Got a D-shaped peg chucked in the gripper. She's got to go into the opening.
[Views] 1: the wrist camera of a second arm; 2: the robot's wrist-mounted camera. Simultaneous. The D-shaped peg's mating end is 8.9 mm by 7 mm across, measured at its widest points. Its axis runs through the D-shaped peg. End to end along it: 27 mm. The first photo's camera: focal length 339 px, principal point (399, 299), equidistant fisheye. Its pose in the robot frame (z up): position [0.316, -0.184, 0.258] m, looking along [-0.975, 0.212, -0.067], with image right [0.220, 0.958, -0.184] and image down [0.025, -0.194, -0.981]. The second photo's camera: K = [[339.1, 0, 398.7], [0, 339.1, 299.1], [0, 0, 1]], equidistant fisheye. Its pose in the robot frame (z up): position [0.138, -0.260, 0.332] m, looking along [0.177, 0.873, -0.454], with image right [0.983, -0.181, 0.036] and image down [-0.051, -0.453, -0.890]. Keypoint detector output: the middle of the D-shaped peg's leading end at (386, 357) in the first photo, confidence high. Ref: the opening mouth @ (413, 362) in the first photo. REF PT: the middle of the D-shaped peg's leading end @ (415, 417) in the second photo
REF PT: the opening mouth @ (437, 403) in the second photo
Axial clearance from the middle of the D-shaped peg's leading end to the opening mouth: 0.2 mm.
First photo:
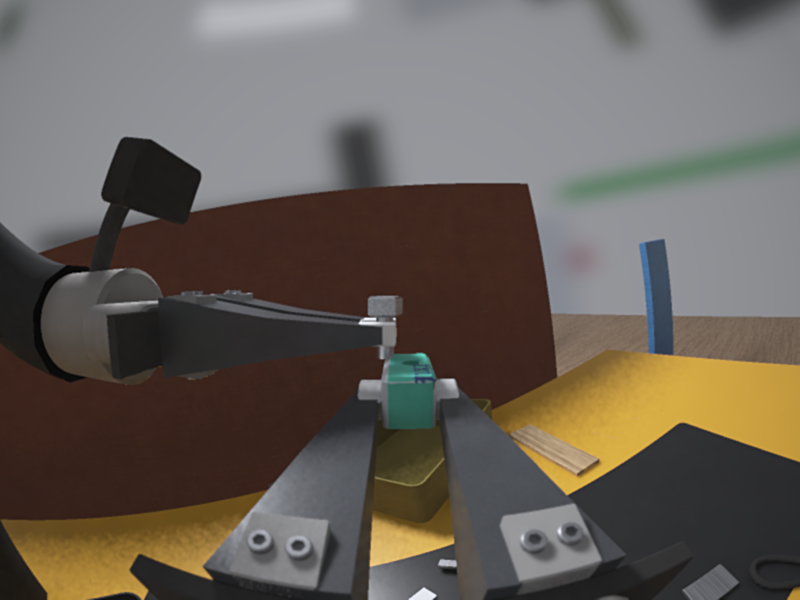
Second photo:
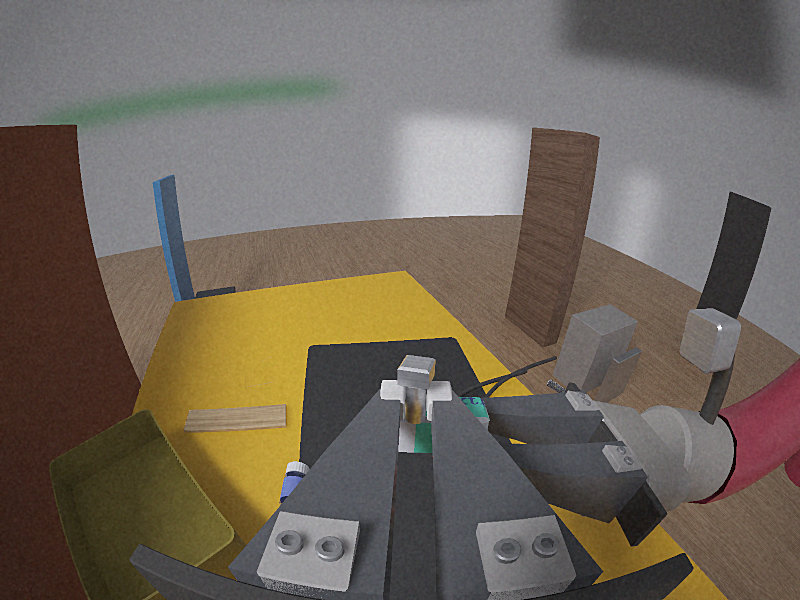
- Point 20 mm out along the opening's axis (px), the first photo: (413, 315)
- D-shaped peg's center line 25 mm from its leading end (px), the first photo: (385, 301)
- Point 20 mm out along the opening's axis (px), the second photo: (441, 366)
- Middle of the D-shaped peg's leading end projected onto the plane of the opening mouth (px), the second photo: (415, 418)
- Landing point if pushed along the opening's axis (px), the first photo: (386, 357)

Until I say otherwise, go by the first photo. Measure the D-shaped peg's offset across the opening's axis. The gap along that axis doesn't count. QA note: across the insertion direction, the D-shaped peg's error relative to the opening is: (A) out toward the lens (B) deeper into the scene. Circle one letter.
B

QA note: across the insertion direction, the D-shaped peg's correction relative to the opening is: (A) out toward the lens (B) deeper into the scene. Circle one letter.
A

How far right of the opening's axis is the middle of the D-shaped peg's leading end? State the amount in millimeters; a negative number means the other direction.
-11.7

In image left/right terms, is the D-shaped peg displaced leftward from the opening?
Yes

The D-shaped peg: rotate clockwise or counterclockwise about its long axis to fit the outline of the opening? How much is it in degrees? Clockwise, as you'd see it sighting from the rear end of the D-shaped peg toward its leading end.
Counterclockwise, 14.3°
